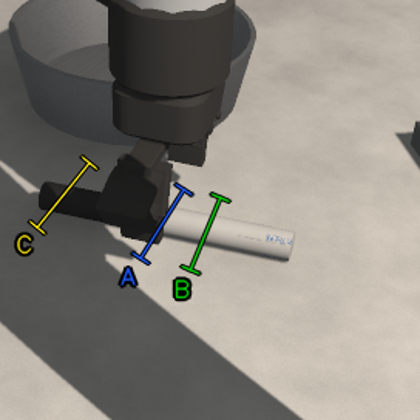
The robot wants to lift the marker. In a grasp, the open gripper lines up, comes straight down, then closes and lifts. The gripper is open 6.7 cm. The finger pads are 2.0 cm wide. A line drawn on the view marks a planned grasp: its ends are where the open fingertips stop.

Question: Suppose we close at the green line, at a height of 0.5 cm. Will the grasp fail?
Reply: No.
